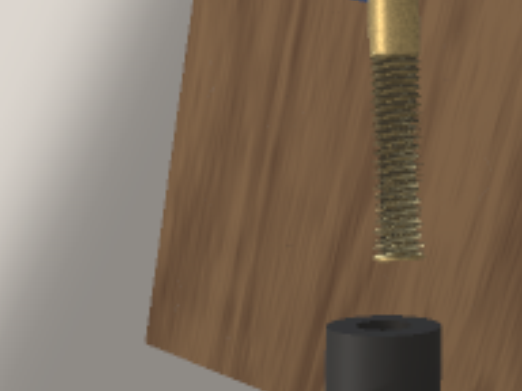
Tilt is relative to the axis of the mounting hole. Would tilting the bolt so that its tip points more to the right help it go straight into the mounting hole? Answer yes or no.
no
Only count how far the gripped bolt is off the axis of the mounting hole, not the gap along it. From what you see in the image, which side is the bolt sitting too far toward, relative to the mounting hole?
The right
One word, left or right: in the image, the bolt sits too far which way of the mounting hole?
right
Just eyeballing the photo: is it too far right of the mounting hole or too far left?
It's too far right.
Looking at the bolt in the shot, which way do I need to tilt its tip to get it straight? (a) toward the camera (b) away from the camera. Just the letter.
b
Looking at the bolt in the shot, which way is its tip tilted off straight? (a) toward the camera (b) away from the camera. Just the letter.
a
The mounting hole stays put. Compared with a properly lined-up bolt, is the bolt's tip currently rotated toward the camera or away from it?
The tip is rotated 5° toward the camera.
